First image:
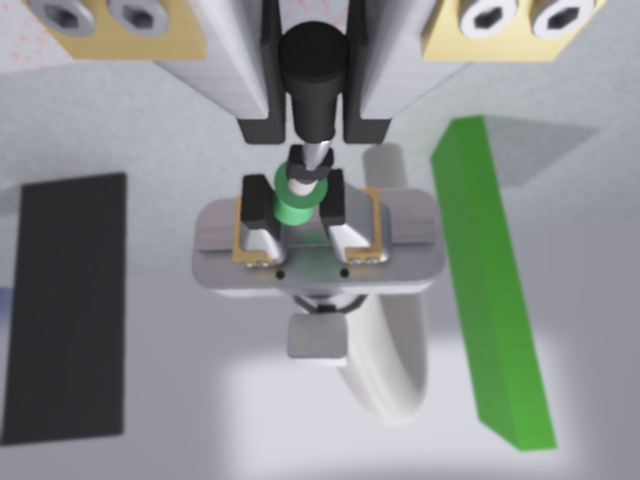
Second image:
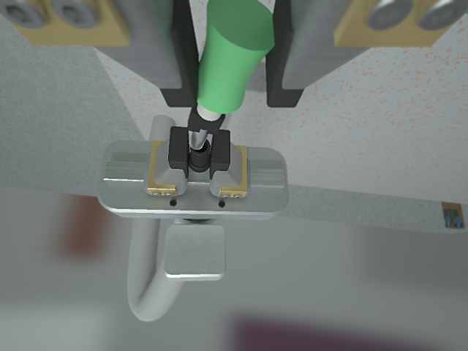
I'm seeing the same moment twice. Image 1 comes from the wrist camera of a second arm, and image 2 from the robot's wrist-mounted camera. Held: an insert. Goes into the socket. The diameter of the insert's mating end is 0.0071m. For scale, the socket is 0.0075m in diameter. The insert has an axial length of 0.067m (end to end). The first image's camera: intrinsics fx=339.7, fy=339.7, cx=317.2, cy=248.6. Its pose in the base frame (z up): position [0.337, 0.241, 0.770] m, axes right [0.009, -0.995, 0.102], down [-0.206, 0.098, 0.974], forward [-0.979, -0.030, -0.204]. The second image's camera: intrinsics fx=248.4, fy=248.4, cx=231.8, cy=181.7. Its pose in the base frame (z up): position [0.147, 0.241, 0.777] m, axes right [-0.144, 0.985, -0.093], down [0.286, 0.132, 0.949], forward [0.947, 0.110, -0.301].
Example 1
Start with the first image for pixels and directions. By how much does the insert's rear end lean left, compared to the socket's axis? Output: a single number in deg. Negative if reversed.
10.2
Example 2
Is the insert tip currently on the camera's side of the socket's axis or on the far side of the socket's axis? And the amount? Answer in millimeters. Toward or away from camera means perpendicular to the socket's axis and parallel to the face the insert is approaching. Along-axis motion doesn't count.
far side, 0.2 mm
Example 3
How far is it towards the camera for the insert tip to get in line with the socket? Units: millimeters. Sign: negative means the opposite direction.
0.2
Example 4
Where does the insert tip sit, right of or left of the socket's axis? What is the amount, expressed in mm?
right, 2.1 mm
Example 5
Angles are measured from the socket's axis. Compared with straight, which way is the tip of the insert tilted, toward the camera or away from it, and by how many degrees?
Toward the camera, 3.9°
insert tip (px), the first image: (322, 129)
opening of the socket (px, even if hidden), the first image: (314, 125)
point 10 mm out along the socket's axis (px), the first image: (314, 146)
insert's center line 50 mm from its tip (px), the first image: (297, 191)
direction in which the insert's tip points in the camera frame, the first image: [0.18, -0.14, -0.97]
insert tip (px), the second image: (196, 143)
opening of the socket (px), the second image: (200, 145)
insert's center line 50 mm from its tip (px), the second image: (225, 69)
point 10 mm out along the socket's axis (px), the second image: (200, 136)
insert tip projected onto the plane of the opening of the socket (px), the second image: (196, 145)
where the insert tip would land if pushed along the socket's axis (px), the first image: (322, 125)
